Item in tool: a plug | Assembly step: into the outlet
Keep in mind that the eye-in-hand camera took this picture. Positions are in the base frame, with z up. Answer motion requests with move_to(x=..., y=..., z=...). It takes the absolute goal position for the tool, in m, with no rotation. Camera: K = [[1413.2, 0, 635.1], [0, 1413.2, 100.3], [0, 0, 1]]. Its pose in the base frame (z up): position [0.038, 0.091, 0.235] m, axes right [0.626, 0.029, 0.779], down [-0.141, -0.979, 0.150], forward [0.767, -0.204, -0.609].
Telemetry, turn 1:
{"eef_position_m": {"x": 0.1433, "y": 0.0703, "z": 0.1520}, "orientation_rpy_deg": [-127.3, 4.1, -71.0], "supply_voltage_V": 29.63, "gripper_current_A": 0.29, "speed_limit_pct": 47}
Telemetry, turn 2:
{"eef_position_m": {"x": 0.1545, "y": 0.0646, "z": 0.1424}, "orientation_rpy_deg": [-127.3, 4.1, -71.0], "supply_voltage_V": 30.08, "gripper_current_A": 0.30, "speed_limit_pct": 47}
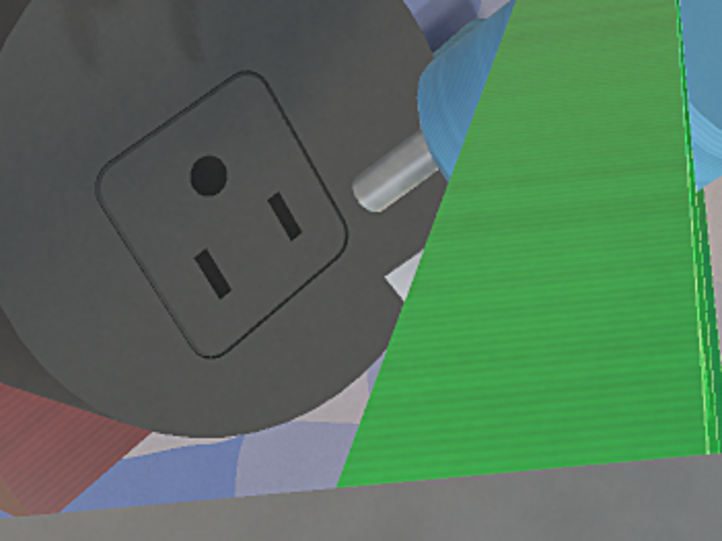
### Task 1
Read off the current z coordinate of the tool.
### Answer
0.1424
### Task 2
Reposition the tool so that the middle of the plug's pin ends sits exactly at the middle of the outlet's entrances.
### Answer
move_to(x=0.1577, y=0.0592, z=0.1063)
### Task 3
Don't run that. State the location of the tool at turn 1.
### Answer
{"x": 0.1433, "y": 0.0703, "z": 0.1520}
